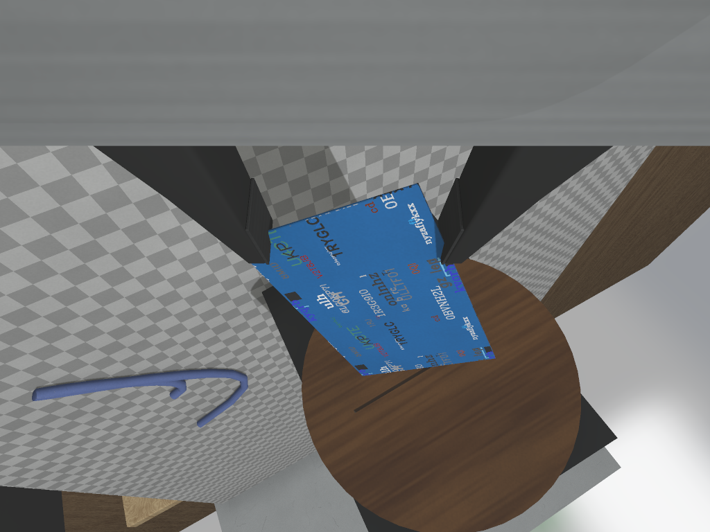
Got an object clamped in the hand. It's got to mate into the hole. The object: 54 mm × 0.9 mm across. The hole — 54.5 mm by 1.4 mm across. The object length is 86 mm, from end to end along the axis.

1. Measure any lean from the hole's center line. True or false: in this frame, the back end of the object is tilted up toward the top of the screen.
True
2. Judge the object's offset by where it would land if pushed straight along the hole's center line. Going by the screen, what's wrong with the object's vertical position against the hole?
It's high
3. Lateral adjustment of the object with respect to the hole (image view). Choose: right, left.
Left
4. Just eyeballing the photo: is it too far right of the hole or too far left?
It's too far right.
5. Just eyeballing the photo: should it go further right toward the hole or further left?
It should go further left.
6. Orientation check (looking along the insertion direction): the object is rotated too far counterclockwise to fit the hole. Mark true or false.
False
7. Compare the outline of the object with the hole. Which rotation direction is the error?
Clockwise
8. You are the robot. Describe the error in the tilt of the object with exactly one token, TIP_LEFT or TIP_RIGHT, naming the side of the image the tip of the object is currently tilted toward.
TIP_RIGHT
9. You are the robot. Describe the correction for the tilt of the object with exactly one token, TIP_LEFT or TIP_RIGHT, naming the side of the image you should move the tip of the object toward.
TIP_LEFT
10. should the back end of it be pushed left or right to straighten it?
right
